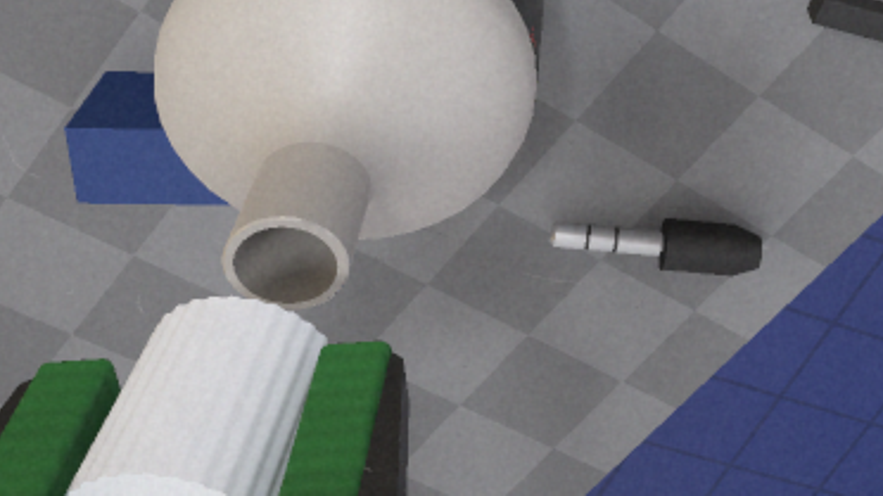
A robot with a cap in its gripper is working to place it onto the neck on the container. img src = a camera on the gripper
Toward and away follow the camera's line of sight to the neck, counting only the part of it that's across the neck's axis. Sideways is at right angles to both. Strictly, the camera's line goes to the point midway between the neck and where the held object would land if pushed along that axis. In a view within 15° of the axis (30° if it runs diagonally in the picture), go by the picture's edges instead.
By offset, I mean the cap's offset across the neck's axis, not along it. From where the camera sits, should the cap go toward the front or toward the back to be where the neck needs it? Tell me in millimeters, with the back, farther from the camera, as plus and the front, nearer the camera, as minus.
+6.5 mm
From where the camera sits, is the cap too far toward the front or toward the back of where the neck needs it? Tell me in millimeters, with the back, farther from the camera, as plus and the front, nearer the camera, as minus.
-6.5 mm
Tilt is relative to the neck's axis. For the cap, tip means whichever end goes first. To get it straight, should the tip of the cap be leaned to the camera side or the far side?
Lean it 7.5° to the far side.
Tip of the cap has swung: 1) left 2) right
2
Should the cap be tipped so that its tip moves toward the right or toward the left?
Its tip should move toward the left.
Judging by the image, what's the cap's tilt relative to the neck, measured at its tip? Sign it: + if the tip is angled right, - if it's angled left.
3.8°
